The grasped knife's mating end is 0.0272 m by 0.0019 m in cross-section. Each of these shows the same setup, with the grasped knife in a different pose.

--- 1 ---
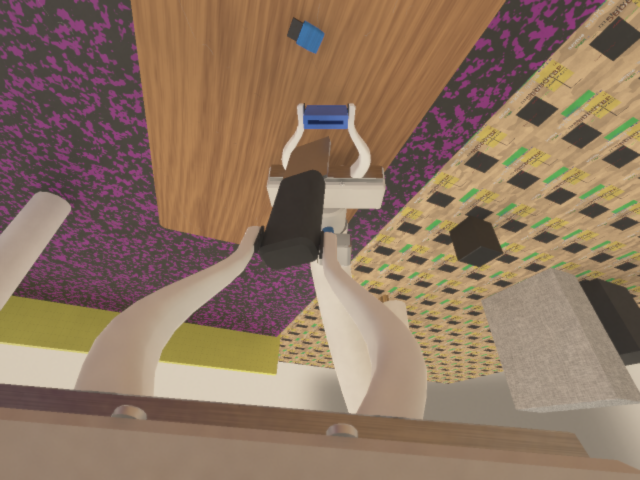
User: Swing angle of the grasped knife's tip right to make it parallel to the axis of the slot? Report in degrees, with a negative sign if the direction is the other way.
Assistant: -1.6

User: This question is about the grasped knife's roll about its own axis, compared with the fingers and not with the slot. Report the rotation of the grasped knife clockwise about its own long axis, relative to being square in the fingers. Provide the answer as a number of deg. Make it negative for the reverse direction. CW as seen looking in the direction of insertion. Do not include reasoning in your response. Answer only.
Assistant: -24.8

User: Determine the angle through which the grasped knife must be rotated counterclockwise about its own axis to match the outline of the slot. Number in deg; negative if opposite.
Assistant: -20.4

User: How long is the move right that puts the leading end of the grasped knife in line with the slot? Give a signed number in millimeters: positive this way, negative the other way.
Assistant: 8

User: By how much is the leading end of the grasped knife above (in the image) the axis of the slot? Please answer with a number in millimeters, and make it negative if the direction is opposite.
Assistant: -2
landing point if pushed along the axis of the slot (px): (315, 124)

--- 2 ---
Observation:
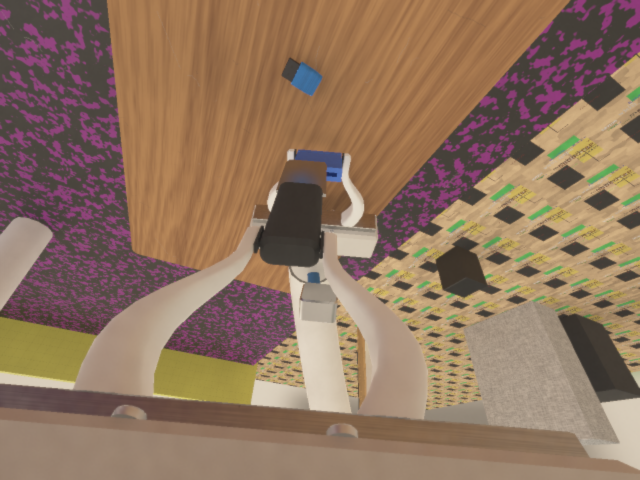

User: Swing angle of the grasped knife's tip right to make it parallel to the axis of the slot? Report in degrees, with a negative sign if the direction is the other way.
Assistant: 0.7

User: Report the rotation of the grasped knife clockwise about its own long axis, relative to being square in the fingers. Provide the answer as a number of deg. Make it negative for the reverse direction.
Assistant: 0.0

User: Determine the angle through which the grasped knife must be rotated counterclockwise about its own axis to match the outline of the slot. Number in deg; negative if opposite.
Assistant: 0.0

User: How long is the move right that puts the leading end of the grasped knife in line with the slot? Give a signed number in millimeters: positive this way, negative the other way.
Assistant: 8

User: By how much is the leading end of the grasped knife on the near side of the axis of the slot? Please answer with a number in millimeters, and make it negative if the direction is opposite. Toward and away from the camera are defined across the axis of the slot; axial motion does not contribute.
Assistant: 8
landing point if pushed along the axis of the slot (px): (307, 160)

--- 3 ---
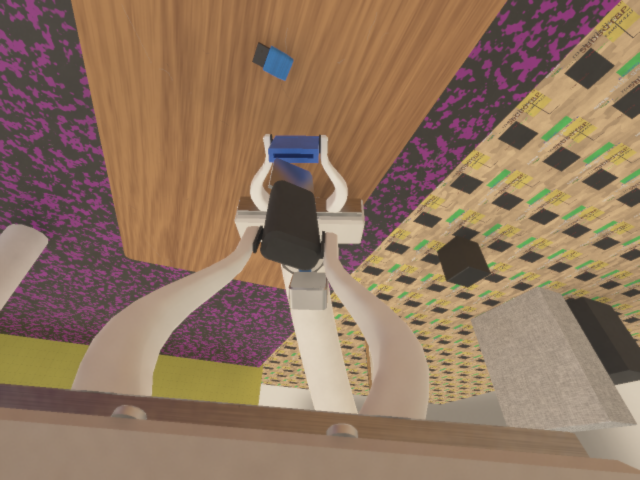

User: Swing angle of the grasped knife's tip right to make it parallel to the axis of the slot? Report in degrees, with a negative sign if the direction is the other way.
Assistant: 4.2

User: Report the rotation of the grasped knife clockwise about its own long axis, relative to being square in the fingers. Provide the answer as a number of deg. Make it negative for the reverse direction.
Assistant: 20.8

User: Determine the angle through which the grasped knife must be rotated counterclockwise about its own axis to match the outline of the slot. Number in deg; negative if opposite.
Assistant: 24.4

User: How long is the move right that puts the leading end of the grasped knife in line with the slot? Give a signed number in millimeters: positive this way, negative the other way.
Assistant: -2

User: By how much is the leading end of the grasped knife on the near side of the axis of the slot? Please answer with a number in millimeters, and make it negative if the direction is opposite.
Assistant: -4
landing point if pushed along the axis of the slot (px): (293, 162)

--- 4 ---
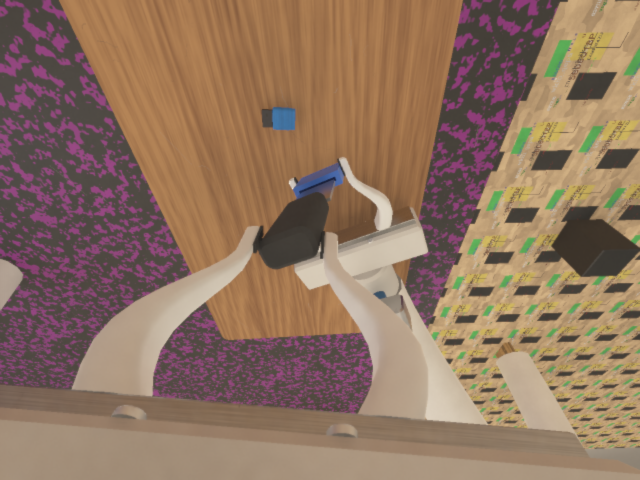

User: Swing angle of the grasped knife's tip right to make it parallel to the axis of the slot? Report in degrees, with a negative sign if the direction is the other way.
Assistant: 0.1

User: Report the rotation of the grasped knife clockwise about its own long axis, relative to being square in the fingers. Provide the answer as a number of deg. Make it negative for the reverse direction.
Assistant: -28.0

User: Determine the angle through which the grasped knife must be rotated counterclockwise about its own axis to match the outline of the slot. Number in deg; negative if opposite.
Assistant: 0.0

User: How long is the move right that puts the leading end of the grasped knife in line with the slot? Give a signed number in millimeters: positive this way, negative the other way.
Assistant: 0

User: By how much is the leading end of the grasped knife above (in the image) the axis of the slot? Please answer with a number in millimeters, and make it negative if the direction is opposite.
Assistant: 0
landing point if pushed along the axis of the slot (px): (318, 186)

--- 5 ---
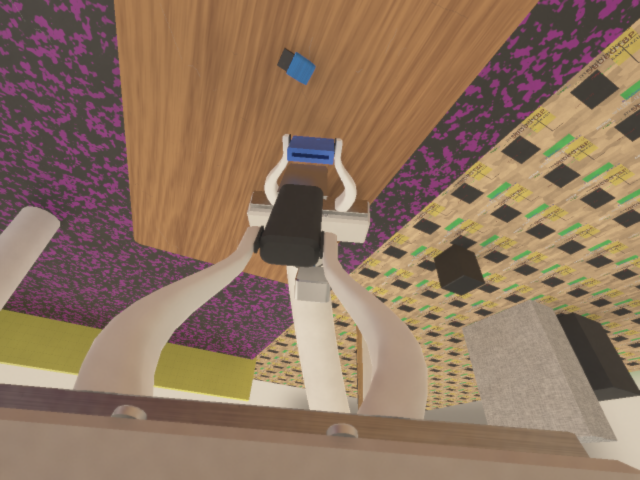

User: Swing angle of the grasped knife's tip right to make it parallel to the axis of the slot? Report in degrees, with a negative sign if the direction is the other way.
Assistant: 0.0

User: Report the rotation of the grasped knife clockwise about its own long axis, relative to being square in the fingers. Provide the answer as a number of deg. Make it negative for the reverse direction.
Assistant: 0.0

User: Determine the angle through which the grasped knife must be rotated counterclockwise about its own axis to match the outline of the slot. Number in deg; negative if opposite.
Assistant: 0.0

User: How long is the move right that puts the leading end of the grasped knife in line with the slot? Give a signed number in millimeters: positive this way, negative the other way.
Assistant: 0

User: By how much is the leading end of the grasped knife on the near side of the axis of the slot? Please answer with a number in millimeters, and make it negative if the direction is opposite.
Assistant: 0
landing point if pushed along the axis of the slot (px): (310, 156)

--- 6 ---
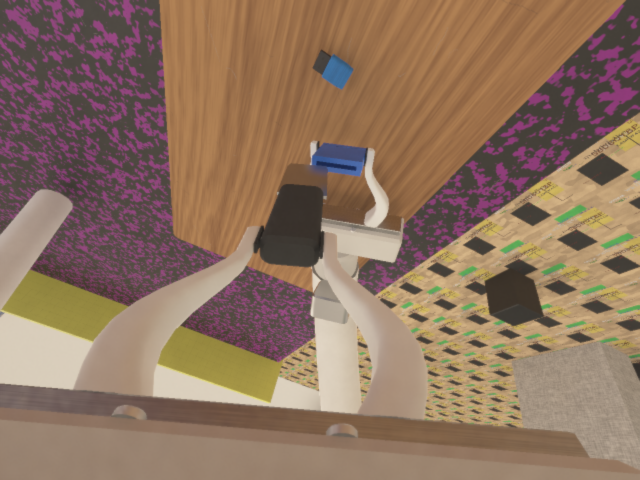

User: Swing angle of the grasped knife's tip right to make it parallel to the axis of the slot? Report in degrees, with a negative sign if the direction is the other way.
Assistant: 10.4

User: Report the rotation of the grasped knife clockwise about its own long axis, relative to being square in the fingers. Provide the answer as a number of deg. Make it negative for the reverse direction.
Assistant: 0.0

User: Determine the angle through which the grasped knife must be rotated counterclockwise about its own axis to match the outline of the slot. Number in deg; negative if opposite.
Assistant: 0.0

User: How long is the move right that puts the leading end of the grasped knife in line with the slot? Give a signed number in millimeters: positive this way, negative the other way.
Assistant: 19

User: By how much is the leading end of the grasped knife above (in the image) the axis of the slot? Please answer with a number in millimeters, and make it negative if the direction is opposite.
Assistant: 0
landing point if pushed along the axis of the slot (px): (310, 163)

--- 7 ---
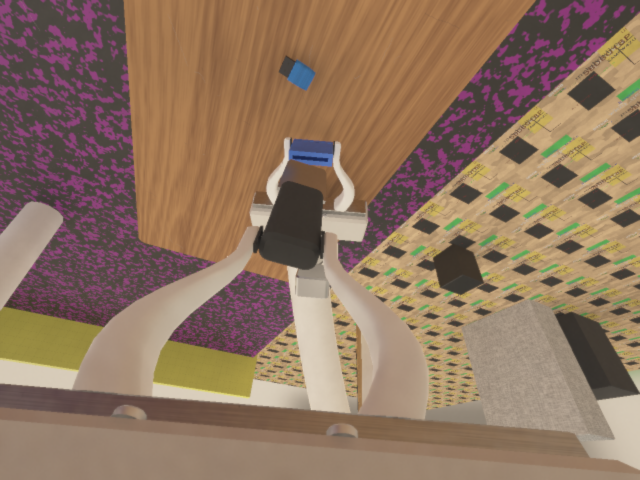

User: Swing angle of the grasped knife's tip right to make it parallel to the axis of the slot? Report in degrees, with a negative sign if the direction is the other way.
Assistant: 0.2

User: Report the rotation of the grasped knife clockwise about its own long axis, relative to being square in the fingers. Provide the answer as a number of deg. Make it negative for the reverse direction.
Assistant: 13.2

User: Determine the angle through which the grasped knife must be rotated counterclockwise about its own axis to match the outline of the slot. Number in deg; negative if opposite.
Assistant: 13.2

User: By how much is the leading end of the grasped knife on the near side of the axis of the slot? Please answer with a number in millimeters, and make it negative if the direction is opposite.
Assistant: 5
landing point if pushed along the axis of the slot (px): (310, 151)

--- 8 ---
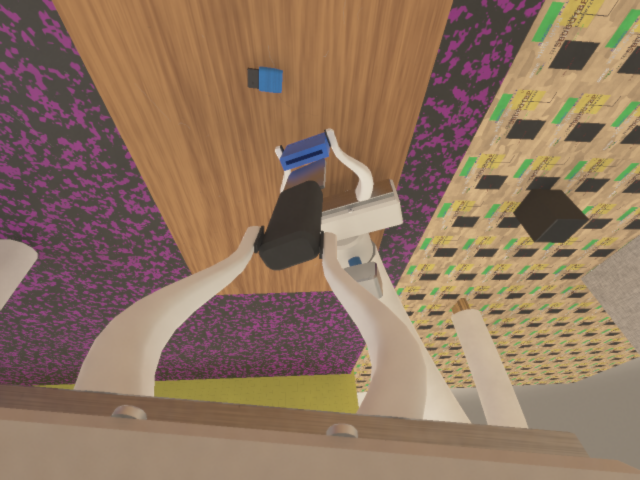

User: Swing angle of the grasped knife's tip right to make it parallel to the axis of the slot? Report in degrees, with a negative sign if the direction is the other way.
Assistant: 0.7

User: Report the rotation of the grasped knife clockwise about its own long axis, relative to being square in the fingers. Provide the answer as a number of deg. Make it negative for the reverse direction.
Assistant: -28.3

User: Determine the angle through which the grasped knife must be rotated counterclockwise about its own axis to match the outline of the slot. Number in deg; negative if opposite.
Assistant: -5.1

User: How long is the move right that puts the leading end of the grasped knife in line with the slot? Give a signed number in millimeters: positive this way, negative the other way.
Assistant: -4

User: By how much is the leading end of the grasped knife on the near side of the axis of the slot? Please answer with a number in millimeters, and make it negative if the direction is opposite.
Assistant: -1
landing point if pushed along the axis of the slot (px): (309, 160)
